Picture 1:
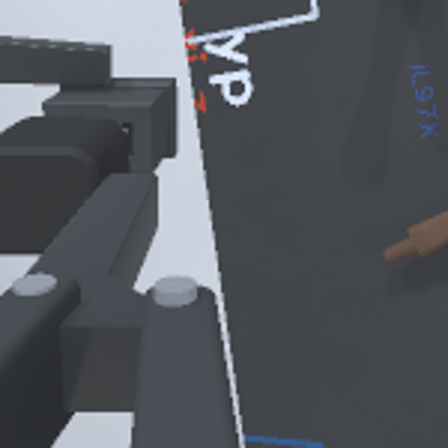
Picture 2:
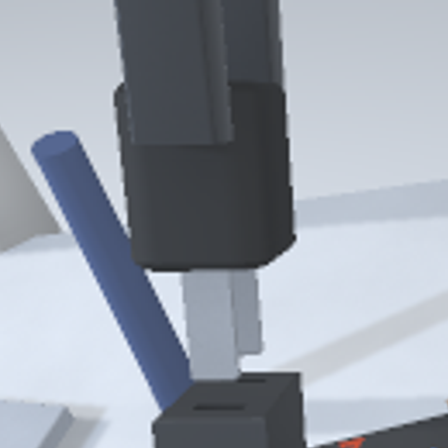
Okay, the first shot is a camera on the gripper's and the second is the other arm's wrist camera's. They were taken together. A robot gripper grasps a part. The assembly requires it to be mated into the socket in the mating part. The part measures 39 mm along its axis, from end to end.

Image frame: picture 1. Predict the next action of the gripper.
It's lined up and straight, so push it straight in.
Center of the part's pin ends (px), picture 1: [92, 143]
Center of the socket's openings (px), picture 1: [97, 138]
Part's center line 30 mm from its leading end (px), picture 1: [47, 186]
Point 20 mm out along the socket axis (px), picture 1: [70, 164]
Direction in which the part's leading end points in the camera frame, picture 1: [0.00, -0.18, 0.98]
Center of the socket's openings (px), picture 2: [231, 393]
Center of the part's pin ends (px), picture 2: [229, 366]
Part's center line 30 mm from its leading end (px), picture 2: [209, 153]
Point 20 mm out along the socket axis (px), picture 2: [219, 255]
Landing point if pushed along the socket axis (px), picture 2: [231, 393]
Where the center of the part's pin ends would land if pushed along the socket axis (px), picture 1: [97, 138]
